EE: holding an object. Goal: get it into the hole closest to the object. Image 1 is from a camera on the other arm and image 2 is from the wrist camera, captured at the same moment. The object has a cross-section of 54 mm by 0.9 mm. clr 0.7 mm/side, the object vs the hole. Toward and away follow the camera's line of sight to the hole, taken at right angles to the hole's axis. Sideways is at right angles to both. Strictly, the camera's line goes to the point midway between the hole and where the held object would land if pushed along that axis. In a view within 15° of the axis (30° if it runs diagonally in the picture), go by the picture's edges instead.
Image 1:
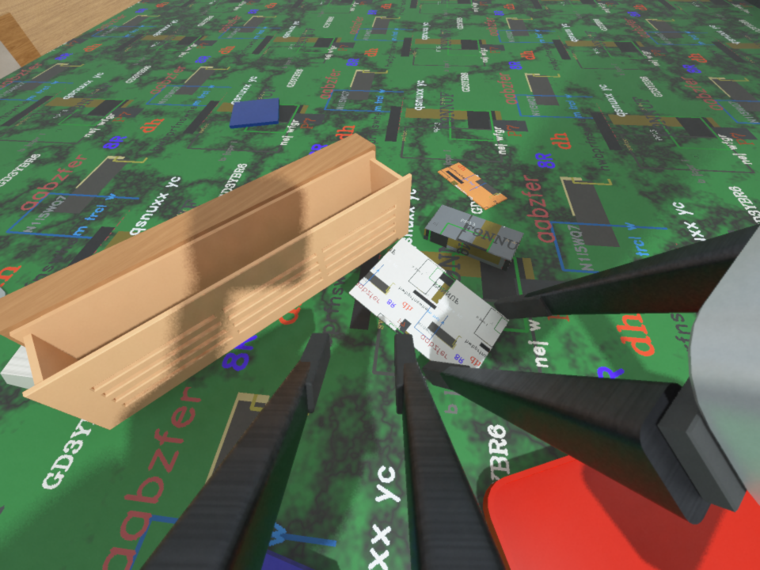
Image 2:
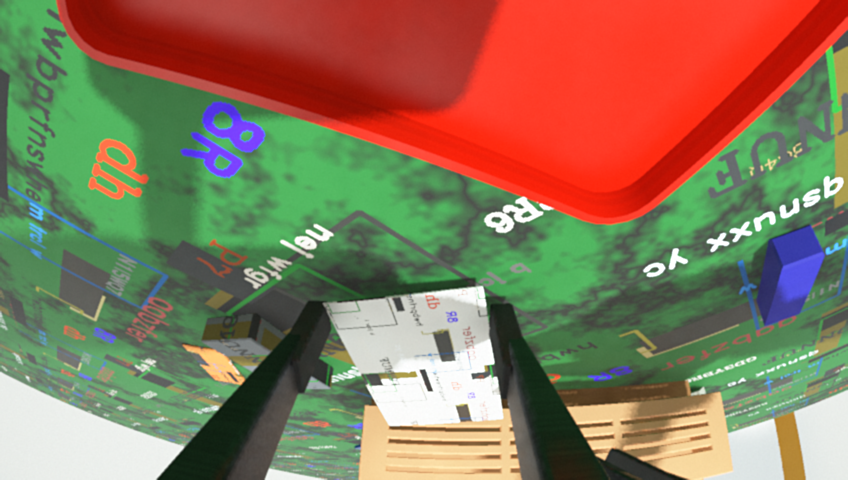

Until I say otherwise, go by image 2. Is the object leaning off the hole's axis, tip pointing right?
Yes

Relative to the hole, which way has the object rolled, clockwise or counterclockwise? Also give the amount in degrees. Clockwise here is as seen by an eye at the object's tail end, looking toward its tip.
0.9 degrees counterclockwise

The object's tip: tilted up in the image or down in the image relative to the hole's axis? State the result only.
Down

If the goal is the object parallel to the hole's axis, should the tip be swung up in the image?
Yes
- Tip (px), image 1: [376, 263]
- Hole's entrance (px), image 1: [363, 251]
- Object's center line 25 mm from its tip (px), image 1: [407, 288]
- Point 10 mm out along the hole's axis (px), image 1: [373, 260]
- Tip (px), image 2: [445, 422]
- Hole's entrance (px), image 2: [444, 428]
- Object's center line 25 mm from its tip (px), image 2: [435, 395]
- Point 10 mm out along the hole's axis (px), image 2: [445, 424]
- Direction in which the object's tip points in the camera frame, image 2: [0.19, 0.78, 0.59]
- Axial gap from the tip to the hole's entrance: 13.3 mm
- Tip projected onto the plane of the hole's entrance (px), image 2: [444, 427]
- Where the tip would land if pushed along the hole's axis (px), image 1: [363, 252]
